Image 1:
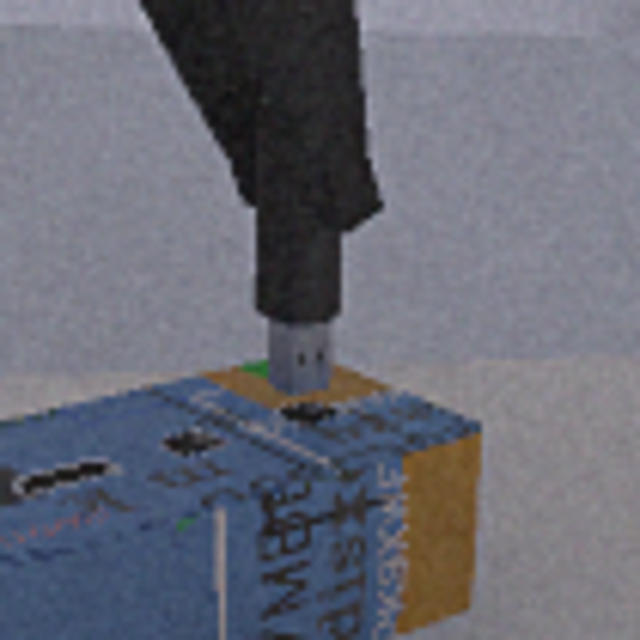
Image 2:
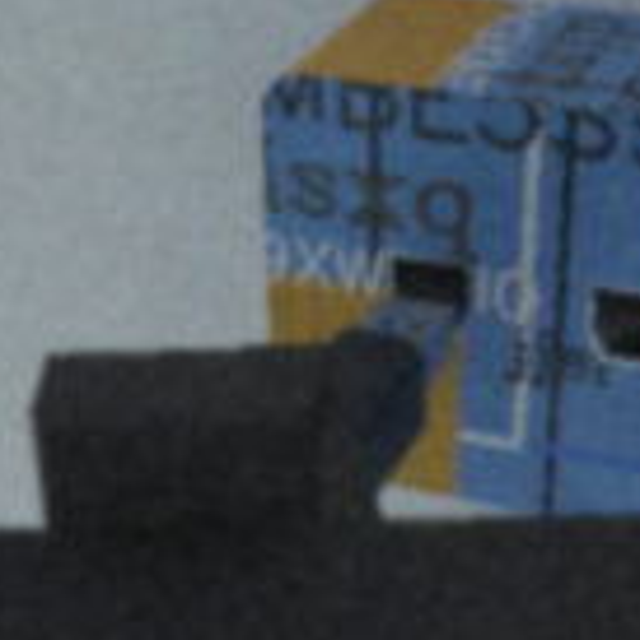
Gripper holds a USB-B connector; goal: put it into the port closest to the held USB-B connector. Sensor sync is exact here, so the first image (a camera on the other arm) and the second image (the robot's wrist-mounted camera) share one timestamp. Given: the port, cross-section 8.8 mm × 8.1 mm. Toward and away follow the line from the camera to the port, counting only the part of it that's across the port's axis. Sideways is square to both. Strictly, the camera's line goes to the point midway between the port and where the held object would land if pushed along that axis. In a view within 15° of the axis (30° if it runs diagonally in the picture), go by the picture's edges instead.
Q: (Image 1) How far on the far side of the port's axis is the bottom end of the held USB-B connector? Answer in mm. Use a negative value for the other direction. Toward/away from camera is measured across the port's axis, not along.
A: 2.0
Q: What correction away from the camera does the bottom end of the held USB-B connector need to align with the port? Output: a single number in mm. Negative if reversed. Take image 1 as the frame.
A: -2.0
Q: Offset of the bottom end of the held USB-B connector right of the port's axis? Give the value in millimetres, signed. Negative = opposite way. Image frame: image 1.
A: -1.9
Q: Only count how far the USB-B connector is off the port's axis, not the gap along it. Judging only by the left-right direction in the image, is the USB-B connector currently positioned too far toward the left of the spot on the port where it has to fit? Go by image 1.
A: Yes
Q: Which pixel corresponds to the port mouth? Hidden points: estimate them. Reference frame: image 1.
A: [307, 412]
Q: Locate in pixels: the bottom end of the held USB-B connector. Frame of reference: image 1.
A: [296, 387]
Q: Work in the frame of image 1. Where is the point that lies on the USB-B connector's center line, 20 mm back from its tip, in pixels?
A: [298, 264]
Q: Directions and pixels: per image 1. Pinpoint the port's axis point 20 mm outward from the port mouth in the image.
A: [309, 290]
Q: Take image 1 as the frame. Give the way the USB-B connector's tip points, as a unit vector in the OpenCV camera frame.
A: [-0.01, 0.92, 0.38]
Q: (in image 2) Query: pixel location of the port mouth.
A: [428, 294]
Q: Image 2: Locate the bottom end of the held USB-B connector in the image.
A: [419, 331]
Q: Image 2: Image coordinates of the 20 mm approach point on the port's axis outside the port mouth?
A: [362, 379]
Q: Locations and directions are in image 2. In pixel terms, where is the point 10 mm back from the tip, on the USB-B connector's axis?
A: [386, 374]
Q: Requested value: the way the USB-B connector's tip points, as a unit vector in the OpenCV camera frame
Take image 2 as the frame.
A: [0.39, -0.50, 0.77]
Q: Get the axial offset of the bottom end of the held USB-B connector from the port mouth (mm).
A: 3.6 mm
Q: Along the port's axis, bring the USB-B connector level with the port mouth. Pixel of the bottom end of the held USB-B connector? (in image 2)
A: [430, 317]
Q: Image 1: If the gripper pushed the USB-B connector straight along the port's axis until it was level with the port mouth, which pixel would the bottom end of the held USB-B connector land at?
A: [296, 408]
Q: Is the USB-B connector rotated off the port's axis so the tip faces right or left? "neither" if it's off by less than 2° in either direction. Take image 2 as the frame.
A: neither
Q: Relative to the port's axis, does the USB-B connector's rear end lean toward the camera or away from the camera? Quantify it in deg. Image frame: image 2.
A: Away, 1°
